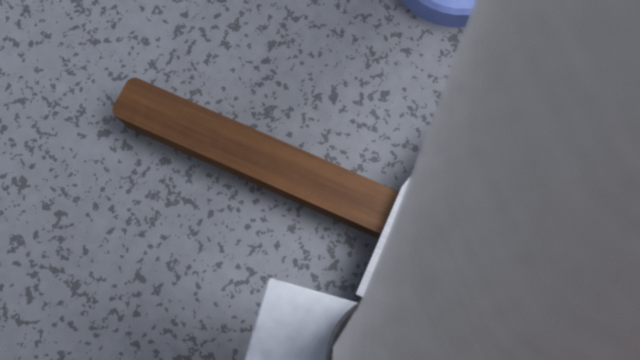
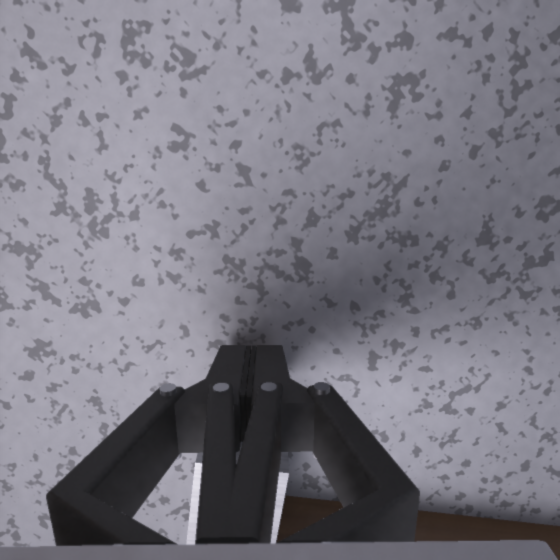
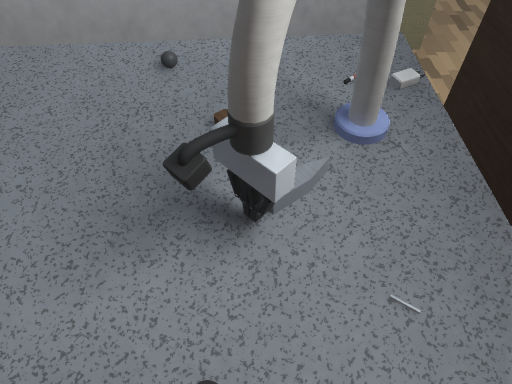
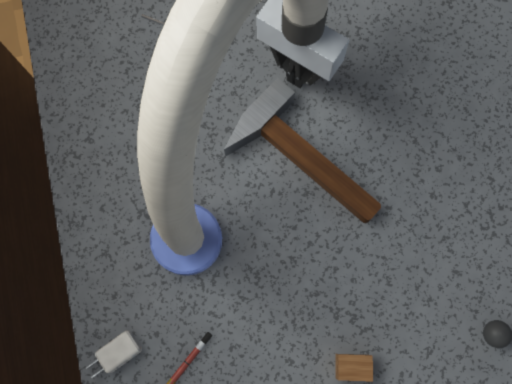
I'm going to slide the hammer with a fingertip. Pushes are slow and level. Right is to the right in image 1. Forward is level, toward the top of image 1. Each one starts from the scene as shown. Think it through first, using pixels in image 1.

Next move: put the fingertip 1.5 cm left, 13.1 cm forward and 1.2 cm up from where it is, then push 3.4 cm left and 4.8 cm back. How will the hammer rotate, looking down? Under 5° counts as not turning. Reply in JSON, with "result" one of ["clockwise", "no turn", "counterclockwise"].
Center of mass: (394, 224)
Path: (336, 126) to (281, 203)
Looking along the push, its line passes 6.3 cm right of the center of mass.
Pushing on the right turns it counterclockwise.
Answer: {"result": "counterclockwise"}

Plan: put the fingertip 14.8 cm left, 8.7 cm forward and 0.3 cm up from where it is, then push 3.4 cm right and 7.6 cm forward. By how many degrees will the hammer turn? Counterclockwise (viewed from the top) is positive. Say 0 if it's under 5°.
Center of mass: (394, 224)
Path: (121, 198) to (183, 83)
Looking along the push, its line passes 16.0 cm left of the center of mass.
Pushing on the left turns it clockwise.
Answer: -19
